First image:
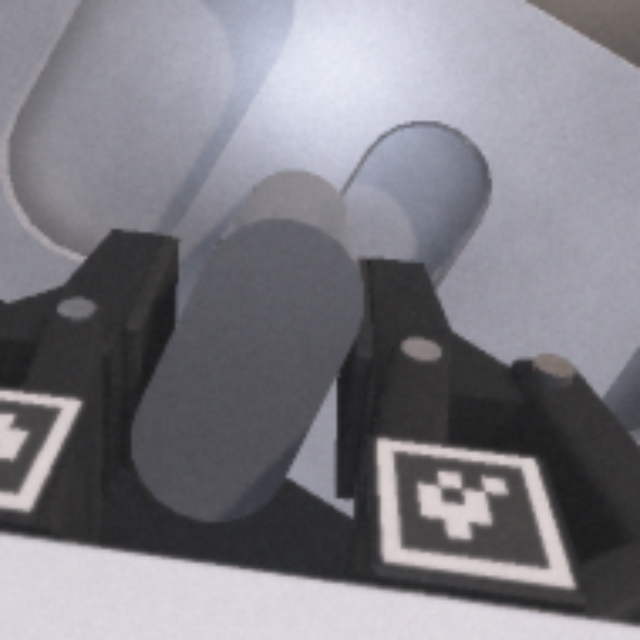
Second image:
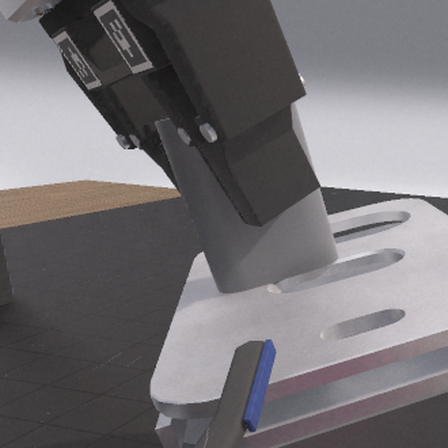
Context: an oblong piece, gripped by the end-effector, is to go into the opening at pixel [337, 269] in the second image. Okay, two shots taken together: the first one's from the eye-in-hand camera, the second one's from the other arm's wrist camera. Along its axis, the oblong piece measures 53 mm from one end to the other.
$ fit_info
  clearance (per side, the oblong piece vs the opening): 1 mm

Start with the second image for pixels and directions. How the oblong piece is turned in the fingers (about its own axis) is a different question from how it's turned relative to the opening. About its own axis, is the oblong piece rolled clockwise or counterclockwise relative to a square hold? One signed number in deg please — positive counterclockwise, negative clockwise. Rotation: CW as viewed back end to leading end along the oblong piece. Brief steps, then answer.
Across its leading end, its midline runs from [218, 290] to [337, 255]
Square in the fingers, that would run from [223, 294] to [330, 252]
So it's rolled about 20° clockwise
Answer: -20
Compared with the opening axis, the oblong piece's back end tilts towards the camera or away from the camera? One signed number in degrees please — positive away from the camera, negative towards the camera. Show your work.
Leading end at [280, 272]
10 mm back along its center line: [270, 243]
If it were straight, that would be at [270, 243]
The difference has a component of 0.0 px towards the camera
At about 0.65 px/mm, that's 0.0 / 0.65 = 0.0 mm
Its back end leans asin(0.0 / 10) = 0° that way
Answer: 0
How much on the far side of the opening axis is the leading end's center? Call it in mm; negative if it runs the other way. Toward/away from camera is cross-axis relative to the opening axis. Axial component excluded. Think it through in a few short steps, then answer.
Leading end at [280, 272], opening at [337, 269]
Gap along the axis ≈ 0.2 mm
Pushed straight in, it lands at [280, 272]
Its miss has a component of 12.1 px away from the camera
Scale that way ≈ 0.81 px/mm
Offset = 12.1 / 0.81 = 14.9 mm
Answer: 14.9
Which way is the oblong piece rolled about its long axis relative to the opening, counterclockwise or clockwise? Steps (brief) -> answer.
Across its leading end, its midline runs from [218, 290] to [337, 255]
Matched to the opening, that would run from [218, 288] to [338, 256]
So it's rolled about 6° counterclockwise
Answer: counterclockwise
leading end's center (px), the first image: [270, 273]
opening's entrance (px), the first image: [391, 235]
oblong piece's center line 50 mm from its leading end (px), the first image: [246, 365]
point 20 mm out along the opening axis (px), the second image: [320, 208]
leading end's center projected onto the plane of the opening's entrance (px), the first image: [270, 273]
